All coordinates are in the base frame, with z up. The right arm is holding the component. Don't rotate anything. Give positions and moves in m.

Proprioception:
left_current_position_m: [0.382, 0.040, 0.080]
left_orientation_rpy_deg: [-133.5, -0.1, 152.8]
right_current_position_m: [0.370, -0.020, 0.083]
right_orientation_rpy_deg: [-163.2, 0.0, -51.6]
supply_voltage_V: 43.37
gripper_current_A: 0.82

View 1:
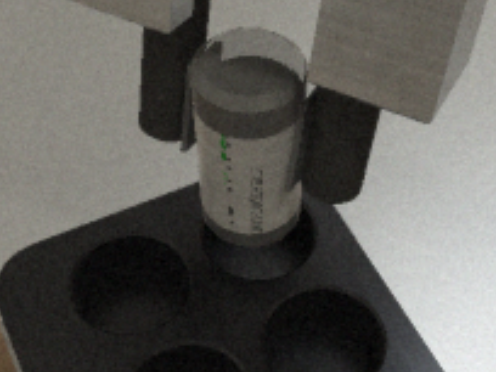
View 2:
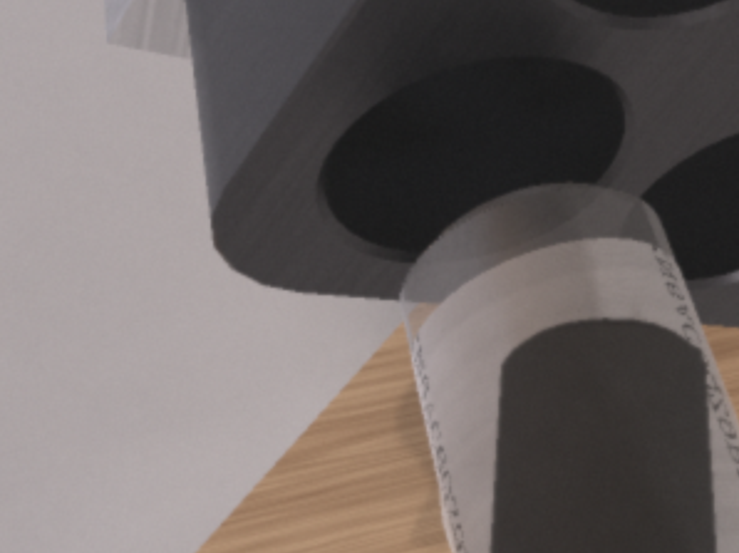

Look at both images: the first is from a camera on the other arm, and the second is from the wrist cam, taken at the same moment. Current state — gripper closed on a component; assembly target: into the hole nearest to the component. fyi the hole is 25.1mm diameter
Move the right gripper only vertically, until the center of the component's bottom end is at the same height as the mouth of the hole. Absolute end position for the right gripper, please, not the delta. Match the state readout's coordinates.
[0.370, -0.020, 0.075]
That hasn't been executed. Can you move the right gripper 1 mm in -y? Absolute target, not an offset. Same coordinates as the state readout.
[0.370, -0.021, 0.083]
